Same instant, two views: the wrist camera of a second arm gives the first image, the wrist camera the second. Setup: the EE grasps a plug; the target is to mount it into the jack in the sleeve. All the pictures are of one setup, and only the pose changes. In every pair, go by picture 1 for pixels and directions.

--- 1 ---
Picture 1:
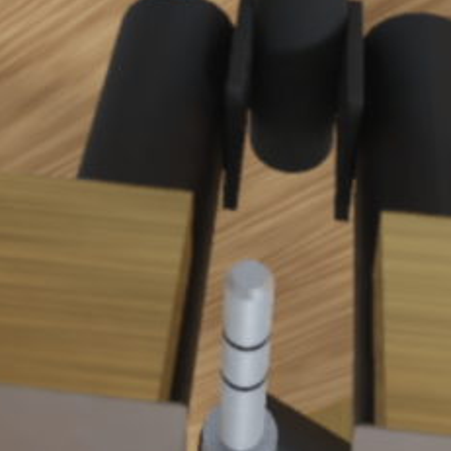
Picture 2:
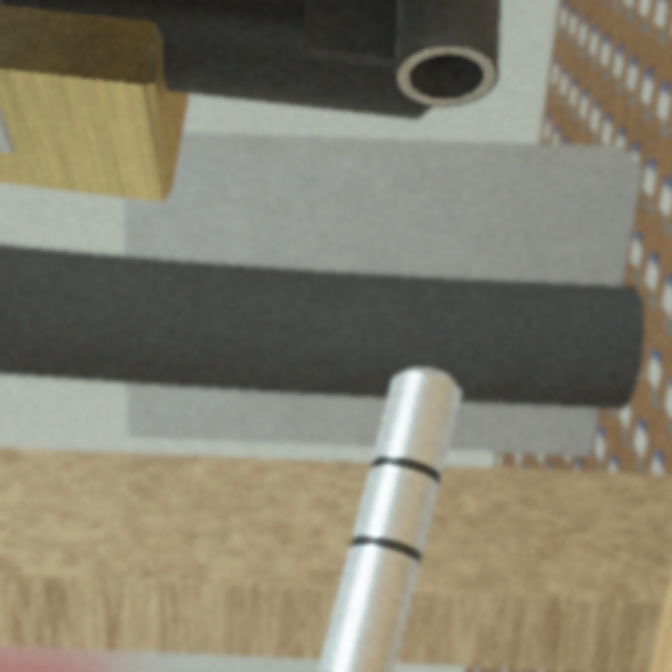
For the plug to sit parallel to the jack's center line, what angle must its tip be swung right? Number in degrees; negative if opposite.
-1
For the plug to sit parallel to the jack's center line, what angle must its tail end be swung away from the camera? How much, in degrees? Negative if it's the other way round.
11
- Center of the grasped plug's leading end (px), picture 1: (250, 274)
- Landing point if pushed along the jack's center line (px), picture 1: (256, 133)
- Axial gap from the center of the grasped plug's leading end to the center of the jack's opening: 2.8 cm

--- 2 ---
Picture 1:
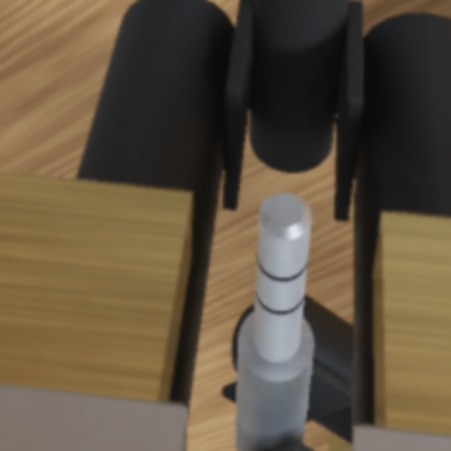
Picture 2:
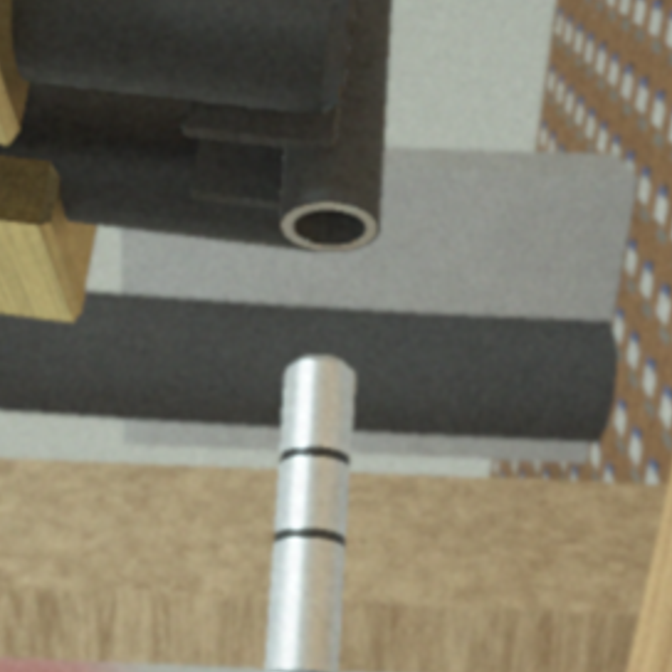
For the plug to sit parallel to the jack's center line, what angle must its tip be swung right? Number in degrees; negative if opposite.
0
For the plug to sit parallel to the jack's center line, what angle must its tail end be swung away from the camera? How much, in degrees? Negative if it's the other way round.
0
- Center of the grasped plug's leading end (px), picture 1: (285, 210)
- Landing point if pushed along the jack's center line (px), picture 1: (291, 136)
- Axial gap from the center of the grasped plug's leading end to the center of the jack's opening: 1.4 cm

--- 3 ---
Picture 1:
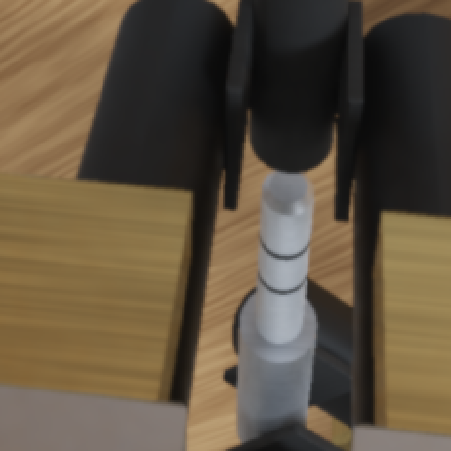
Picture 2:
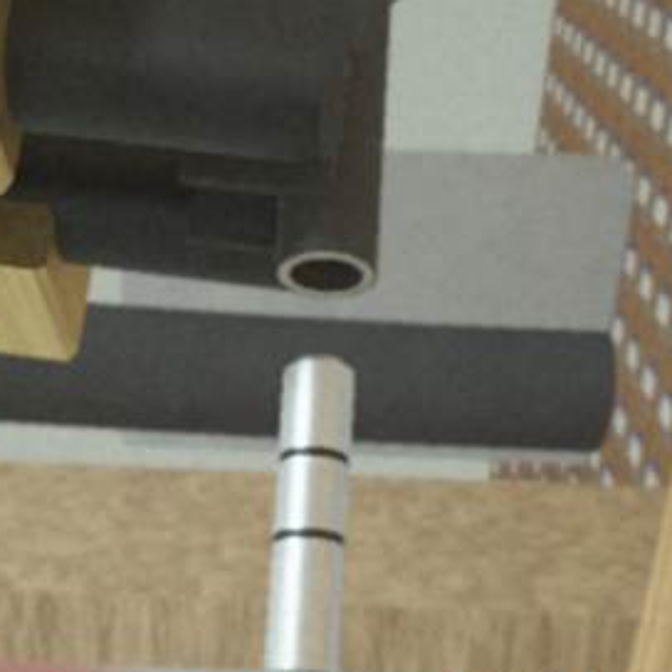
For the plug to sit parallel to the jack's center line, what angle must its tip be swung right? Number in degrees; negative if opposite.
0
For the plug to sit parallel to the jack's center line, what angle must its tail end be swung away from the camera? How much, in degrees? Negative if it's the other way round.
0
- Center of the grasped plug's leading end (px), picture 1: (288, 186)
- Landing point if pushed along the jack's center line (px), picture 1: (292, 137)
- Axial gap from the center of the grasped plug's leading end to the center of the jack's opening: 0.9 cm

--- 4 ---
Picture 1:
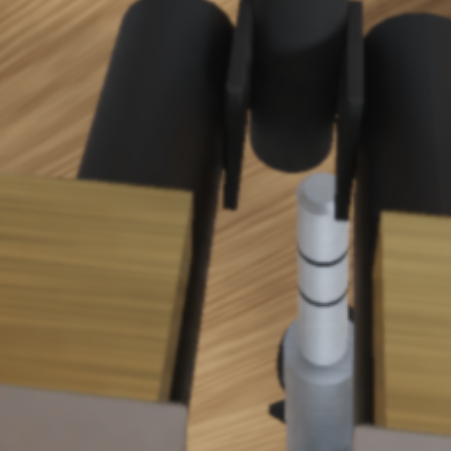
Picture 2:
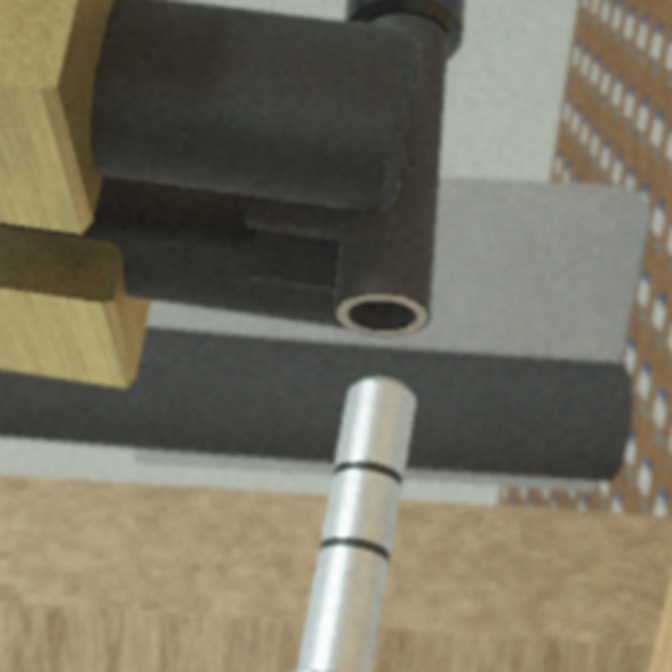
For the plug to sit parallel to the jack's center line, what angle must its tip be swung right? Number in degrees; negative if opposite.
4
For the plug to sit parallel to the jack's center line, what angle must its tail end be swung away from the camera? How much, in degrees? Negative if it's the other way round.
5
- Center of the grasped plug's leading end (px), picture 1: (322, 187)
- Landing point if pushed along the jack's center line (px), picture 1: (328, 136)
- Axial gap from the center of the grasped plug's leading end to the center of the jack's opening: 1.0 cm
